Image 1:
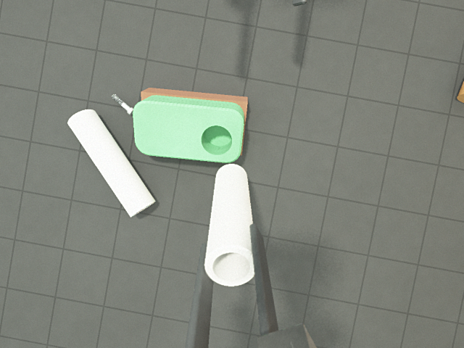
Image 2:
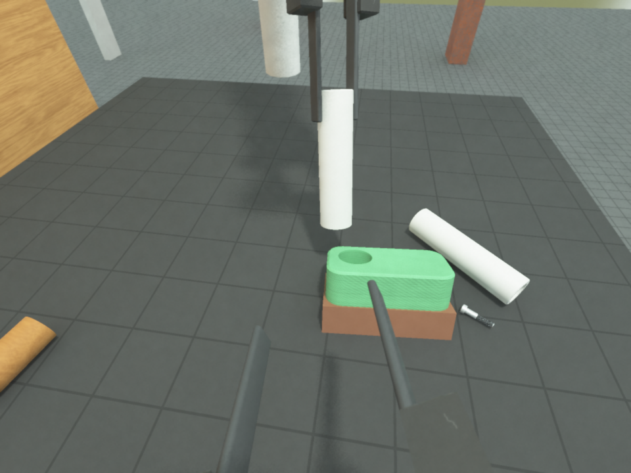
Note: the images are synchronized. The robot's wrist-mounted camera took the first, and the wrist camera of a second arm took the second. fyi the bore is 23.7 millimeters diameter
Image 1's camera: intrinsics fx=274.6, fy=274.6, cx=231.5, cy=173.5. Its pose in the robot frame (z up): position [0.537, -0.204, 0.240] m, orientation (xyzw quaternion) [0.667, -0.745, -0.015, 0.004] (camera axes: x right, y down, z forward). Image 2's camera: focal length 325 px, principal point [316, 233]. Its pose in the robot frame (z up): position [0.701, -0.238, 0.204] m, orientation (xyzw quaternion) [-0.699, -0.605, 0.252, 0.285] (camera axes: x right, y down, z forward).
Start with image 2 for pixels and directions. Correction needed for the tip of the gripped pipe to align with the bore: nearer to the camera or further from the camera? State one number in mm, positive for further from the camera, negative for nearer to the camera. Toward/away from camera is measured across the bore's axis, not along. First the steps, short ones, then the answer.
Image 2: tip at [336, 223], bore at [355, 256]
Image 1: tip at [231, 178], bore at [216, 140]
Let g be the gap along the axis, d the offset away from image 2's camera, and s the offset to the right in image 2
s ≈ -15.1 mm
In image 2 it looks 23.4 mm out along the axis: 0.91 g + 0.42 d + 0.02 s = 23.4
In image 1 it looks 23.2 mm out along the axis: 0.34 g + 0.92 d + 0.18 s = 23.2
Solving: g = 15.7 mm, d = 22.4 mm
Answer: -22.4
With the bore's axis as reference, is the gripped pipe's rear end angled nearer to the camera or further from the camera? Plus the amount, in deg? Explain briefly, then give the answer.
If it were straight, the gripped pipe would be seen about 71° from end-on
It's seen about 69° from end-on
Its rear end leans 71 - 69 = 2° nearer to the camera, so its tip points further from the camera
Answer: 2° nearer
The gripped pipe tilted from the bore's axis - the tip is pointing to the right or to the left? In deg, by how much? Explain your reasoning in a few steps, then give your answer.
Tip at [336, 223]
50 mm back along its center line: [335, 156]
If it were straight, that would be at [339, 155]
The difference has a component of 3.5 px to the left
At about 1.45 px/mm, that's 3.5 / 1.45 = 2.4 mm
Its rear end leans asin(2.4 / 50) = 3° that way, so its tip points to the right
Answer: 3° right
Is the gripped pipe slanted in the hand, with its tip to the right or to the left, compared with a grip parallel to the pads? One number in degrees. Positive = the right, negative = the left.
0
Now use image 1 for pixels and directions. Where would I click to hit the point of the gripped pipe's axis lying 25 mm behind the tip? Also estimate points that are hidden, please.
[231, 194]
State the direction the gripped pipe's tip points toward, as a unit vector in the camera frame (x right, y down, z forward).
[0.00, -0.41, 0.91]
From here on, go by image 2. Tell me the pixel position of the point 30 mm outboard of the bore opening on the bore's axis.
[358, 215]
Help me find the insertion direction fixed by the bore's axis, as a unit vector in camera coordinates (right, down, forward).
[-0.02, 0.93, 0.36]
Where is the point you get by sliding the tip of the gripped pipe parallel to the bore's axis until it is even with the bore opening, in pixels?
[335, 242]
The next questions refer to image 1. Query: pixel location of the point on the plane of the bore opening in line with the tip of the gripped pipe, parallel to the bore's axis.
[232, 169]
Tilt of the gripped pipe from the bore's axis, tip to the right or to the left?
Left
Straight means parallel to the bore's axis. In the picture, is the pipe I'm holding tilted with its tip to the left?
Yes
